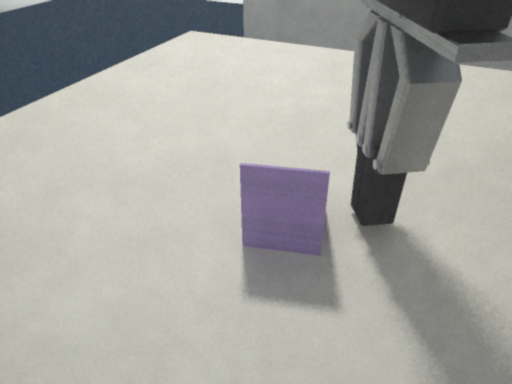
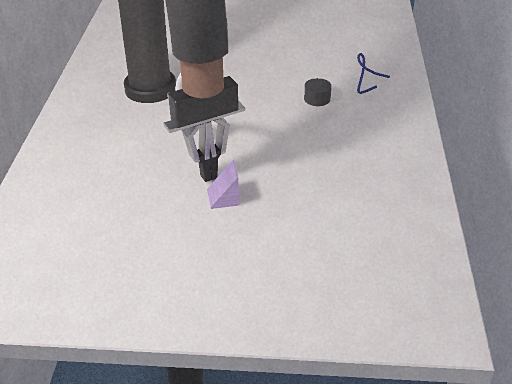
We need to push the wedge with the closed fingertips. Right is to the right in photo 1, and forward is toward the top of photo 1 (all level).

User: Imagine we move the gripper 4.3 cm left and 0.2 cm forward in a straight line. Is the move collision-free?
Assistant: No
